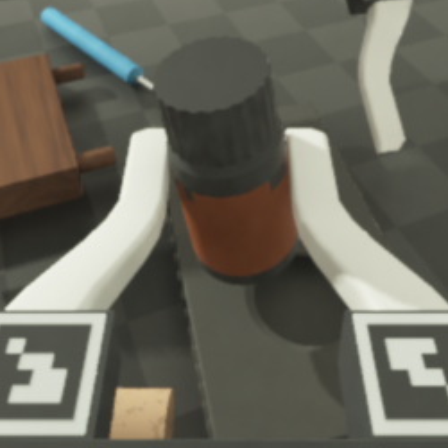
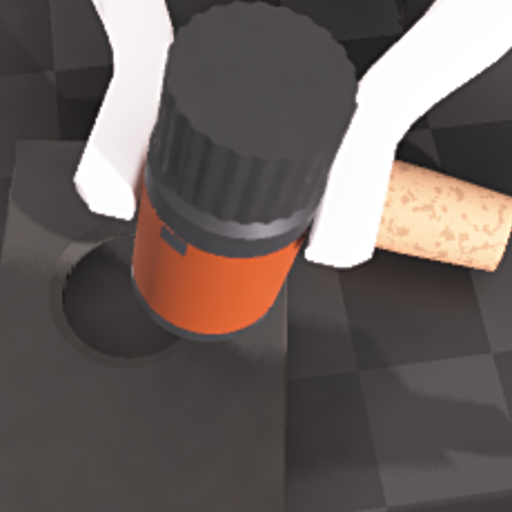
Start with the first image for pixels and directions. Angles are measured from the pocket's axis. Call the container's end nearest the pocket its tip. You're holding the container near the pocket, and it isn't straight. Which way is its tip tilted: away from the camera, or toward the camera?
away

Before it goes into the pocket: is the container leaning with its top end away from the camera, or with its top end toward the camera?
toward

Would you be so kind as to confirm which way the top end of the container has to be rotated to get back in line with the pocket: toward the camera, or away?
Away

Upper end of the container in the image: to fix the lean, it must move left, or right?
right

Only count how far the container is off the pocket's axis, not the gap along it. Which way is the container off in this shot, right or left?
It's off to the left.

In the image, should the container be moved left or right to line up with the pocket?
Right
